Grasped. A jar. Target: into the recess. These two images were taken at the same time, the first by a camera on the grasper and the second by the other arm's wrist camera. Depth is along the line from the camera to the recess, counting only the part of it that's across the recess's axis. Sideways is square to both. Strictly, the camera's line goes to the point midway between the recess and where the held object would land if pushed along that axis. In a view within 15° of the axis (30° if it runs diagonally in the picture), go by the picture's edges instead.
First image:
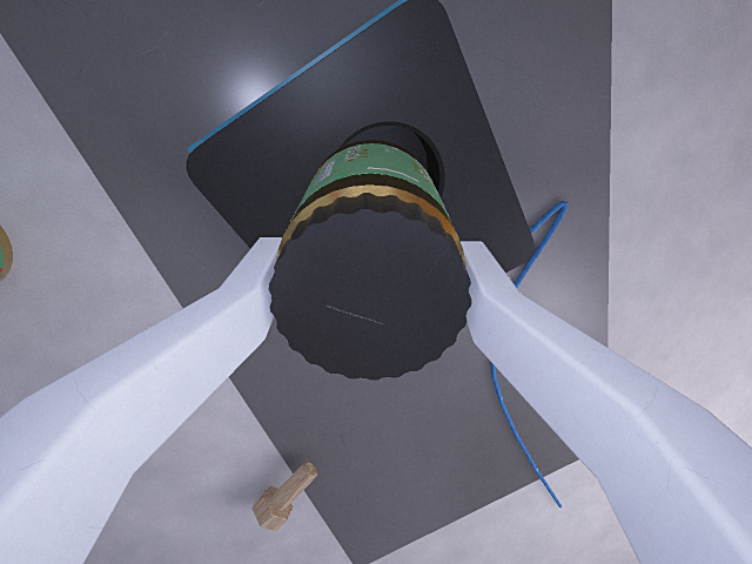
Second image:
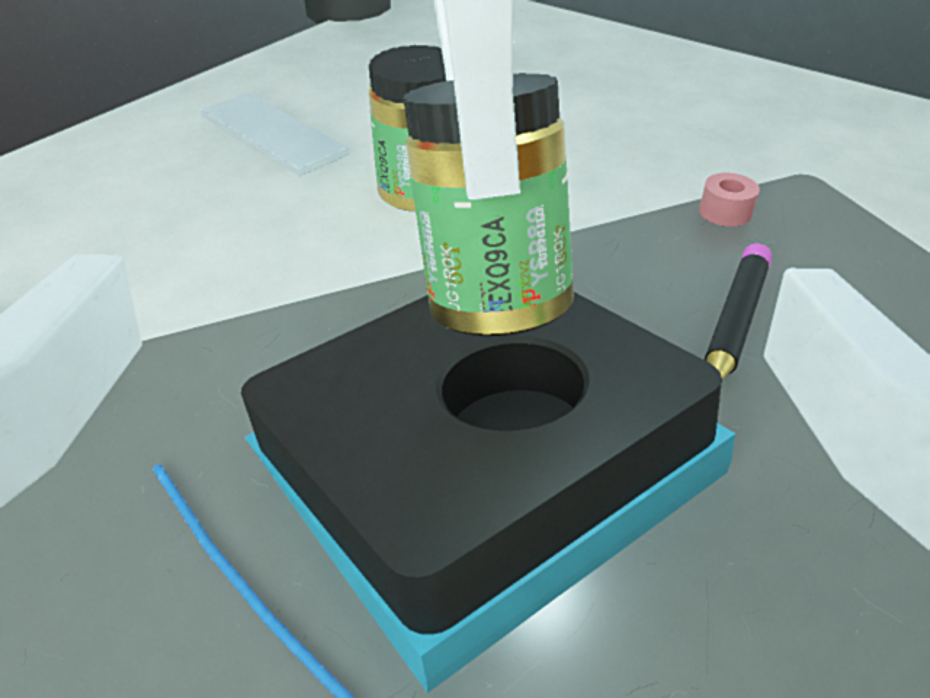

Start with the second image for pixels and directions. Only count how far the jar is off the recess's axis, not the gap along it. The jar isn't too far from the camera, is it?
Yes, it is.
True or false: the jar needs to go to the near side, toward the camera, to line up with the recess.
True
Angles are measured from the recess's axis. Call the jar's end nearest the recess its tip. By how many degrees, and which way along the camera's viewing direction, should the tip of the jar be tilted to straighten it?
8° away from the camera
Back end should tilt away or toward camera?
toward
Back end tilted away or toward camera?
away
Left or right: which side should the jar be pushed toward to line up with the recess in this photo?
right
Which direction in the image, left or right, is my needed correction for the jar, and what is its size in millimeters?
Right, 1.3 mm
